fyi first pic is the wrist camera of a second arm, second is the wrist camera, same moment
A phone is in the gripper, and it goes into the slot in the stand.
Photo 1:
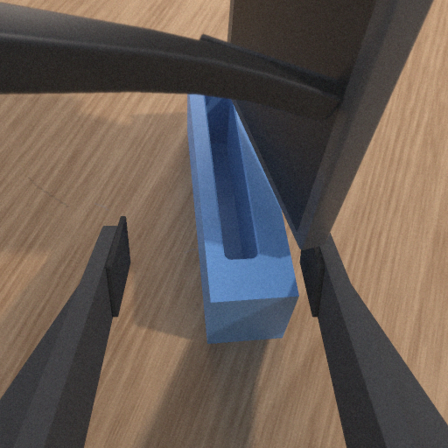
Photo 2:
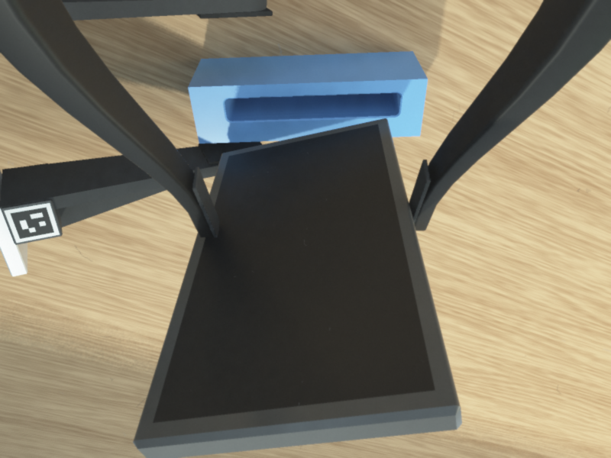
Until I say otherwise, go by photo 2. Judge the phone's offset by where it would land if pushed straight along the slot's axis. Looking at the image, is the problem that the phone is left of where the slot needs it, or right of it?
It's left of it.
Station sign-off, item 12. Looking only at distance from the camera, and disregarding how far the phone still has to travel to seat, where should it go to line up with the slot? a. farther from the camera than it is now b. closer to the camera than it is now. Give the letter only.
b
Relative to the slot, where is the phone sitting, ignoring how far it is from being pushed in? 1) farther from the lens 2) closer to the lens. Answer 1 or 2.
1
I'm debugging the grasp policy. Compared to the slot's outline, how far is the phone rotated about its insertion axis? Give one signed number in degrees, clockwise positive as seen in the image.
-12.2°
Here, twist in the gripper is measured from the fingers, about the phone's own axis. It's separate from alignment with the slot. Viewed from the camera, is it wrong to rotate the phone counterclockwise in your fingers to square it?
Yes
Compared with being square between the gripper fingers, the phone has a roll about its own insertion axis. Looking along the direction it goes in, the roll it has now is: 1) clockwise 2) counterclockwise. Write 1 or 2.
2
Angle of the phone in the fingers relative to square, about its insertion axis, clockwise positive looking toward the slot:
-12.2°
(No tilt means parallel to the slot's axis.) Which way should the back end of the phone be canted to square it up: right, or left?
It should be canted right.
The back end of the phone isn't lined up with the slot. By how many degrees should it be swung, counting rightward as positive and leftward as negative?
+1.6°
